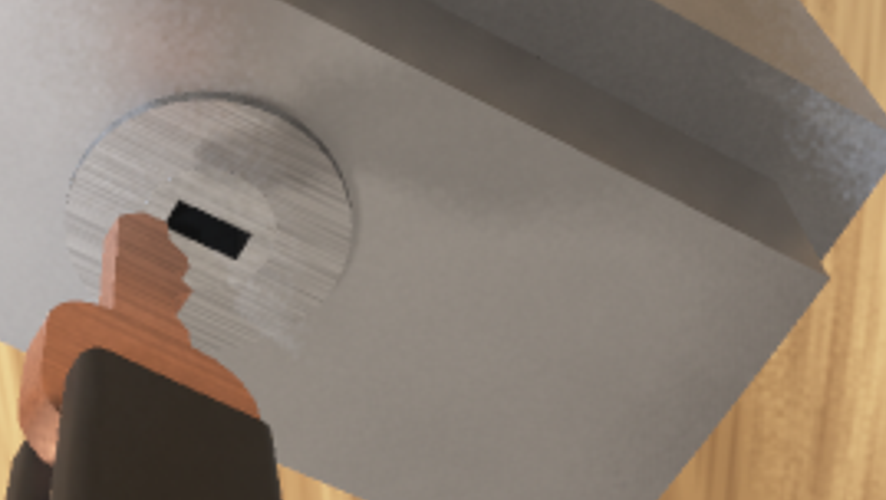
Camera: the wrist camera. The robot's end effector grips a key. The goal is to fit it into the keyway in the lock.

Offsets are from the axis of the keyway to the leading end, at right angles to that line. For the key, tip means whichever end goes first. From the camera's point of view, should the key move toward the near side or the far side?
Toward the far side.

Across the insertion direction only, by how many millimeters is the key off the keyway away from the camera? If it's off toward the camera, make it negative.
-5.5 mm

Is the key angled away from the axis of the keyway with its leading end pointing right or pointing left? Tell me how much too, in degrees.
left, 3°

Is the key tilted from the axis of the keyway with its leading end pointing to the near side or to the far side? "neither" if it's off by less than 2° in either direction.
neither

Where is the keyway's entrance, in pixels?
(207, 230)

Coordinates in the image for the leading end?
(148, 229)

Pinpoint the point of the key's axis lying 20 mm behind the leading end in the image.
(145, 347)

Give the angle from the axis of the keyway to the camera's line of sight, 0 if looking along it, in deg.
29°

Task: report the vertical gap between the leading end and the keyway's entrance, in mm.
10.6 mm

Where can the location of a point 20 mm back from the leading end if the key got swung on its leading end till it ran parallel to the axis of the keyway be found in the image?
(133, 349)

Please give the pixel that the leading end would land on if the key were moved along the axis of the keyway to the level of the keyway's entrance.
(155, 175)

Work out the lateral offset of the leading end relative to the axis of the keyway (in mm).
7.8 mm
